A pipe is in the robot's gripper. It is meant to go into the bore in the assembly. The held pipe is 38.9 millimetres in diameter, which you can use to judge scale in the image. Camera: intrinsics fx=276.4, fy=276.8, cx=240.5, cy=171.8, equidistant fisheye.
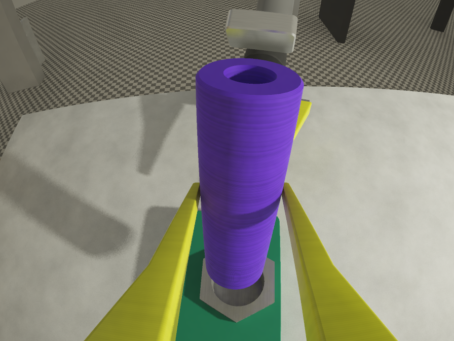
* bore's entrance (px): (237, 280)
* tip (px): (234, 263)
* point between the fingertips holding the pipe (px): (240, 186)
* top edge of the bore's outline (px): (238, 255)
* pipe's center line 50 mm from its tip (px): (238, 216)
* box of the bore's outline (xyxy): [211, 255, 264, 306]
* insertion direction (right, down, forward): [-0.01, 0.57, 0.82]
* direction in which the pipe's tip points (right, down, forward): [-0.06, 0.75, 0.66]
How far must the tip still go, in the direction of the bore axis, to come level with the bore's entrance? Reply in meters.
Unclear when looking along the axis: about 0.0180 to 0.0400 m. A side view would help.
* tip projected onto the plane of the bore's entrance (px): (235, 273)
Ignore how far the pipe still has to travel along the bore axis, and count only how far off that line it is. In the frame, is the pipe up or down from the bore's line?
It's up from the line in the frame.
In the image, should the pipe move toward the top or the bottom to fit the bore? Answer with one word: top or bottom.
bottom
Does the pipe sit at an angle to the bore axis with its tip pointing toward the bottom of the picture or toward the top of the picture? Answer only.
down
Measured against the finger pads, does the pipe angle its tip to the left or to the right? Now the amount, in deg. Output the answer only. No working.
left, 3.4°
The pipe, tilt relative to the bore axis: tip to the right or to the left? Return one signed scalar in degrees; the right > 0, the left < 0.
-2.8
